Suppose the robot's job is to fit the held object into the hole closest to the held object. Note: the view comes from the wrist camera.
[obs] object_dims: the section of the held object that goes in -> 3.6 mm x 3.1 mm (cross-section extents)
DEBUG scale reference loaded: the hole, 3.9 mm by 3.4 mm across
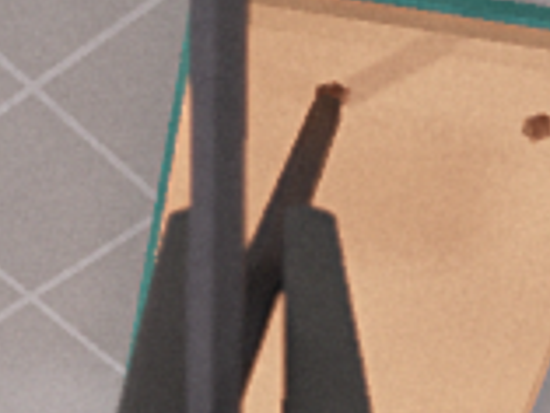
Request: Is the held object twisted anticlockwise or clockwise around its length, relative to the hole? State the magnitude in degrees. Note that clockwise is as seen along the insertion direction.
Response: Can't tell exactly from this view: somewhere between 4 deg clockwise and 26 deg anticlockwise. A closer look or another angle would help.
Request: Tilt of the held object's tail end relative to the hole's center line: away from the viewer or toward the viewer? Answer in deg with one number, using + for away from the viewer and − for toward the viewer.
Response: -24
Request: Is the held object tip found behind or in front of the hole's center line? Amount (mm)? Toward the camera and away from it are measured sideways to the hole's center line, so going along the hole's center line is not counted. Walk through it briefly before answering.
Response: Tip at (327, 109), hole at (331, 97)
Gap along the axis ≈ 2.2 mm
Pushed straight in, it lands at (327, 96)
Its miss has a component of 0.6 px toward the viewer
Scale that way ≈ 7.71 px/mm
Offset = 0.6 / 7.71 = 0.1 mm
=> 0.1 mm in front
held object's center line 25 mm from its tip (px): (302, 171)
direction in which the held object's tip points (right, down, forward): [0.10, -0.23, 0.97]
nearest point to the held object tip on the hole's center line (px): (332, 109)
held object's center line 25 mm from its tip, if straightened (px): (331, 272)
